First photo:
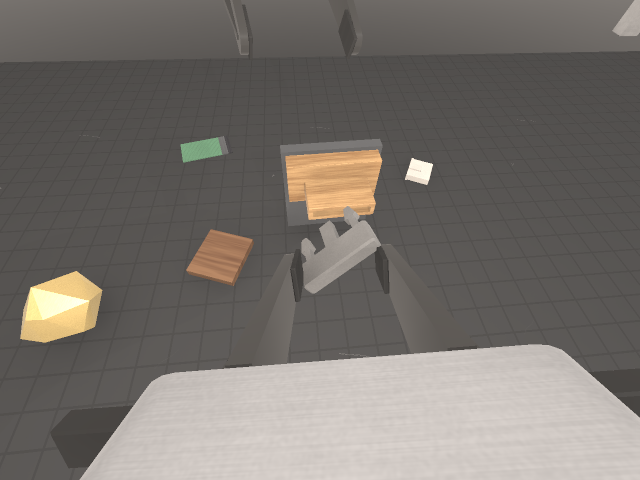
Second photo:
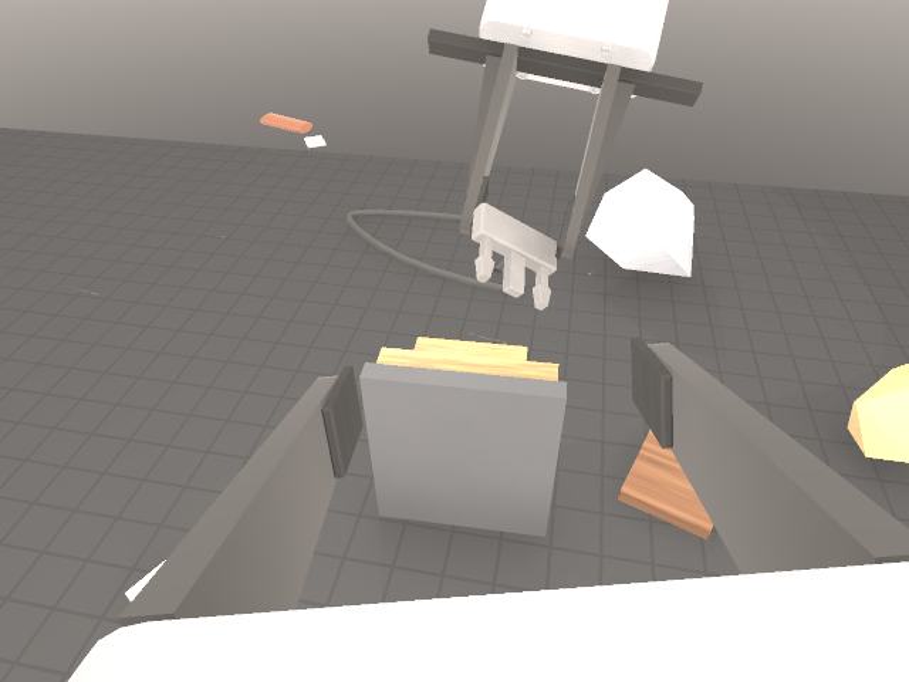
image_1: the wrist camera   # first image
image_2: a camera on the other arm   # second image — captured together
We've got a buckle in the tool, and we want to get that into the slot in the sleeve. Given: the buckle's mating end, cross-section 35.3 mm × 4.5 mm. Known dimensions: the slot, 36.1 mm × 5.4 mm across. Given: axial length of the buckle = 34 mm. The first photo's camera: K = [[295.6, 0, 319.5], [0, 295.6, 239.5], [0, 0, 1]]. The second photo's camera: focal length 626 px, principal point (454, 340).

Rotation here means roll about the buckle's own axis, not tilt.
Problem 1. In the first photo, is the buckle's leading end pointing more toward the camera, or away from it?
away
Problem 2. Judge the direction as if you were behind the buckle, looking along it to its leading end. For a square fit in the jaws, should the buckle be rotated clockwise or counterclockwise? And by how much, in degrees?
clockwise, 31.2°
